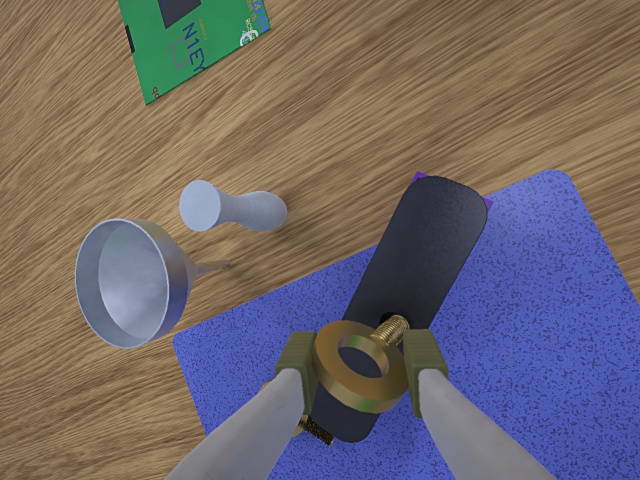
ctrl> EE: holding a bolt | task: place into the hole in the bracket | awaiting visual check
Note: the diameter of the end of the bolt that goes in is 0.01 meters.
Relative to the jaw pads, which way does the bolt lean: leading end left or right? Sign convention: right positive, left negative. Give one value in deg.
28
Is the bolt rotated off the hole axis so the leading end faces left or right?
right
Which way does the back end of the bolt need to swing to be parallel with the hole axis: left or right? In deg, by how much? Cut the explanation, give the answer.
right, 15°
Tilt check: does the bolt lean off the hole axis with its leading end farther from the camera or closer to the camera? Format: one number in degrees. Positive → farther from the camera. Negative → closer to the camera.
-11
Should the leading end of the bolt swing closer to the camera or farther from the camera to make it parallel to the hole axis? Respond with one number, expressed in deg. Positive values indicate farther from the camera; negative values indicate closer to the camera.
11
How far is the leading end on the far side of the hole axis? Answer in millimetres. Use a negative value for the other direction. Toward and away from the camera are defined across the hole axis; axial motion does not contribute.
-2
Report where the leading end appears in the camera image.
(398, 325)
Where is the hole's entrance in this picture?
(390, 324)
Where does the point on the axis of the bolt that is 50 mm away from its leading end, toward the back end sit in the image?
(335, 383)
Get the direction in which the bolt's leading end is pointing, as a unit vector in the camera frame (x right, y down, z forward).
[0.60, -0.13, 0.79]
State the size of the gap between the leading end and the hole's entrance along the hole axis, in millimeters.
4 mm
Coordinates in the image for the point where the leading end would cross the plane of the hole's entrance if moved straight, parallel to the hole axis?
(399, 323)
